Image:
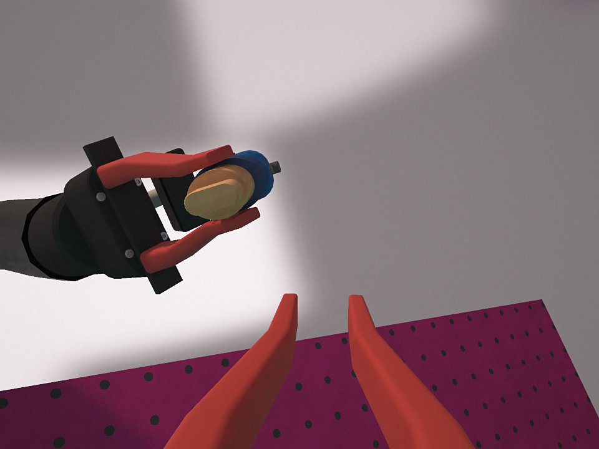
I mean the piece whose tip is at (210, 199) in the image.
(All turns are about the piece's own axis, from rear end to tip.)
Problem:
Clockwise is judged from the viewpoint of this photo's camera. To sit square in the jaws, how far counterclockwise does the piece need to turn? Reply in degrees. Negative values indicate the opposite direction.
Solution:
4

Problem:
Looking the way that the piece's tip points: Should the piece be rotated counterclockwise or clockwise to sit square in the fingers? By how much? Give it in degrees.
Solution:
Clockwise, 4°
